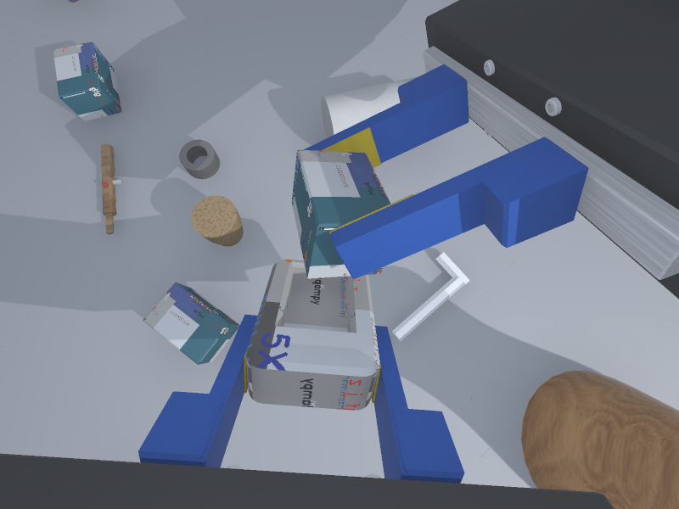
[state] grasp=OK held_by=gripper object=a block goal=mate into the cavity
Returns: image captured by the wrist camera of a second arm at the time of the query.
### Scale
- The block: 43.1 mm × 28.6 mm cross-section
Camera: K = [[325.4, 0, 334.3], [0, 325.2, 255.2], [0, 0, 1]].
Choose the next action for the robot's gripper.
Tilt the block's back end 5° left and 15° to the far side, pivoting on its leading end. Turn it 16° clockwise, as seen from its back end. Move the block 3 mm left. Then slide it straight in.
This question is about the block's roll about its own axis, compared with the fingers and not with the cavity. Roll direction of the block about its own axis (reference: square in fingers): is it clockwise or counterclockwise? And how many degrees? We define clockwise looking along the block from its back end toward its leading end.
0°
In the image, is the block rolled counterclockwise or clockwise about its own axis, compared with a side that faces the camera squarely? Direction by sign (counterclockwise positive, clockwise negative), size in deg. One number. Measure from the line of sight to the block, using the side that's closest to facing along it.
+22
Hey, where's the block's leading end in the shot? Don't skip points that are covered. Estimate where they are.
(332, 236)
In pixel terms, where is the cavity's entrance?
(319, 292)
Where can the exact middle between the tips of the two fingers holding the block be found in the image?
(325, 208)
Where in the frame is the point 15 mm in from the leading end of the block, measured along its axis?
(339, 209)
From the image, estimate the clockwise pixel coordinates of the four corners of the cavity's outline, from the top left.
(293, 263), (348, 269), (351, 329), (280, 323)
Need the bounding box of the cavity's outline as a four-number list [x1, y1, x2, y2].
[280, 263, 351, 329]
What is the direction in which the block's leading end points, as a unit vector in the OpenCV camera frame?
[-0.18, 0.66, 0.73]
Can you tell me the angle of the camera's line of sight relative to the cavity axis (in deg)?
51
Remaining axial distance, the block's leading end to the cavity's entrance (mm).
30 mm
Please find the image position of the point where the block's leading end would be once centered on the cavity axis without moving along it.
(324, 235)
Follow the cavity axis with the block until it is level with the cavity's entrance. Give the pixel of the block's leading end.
(326, 293)
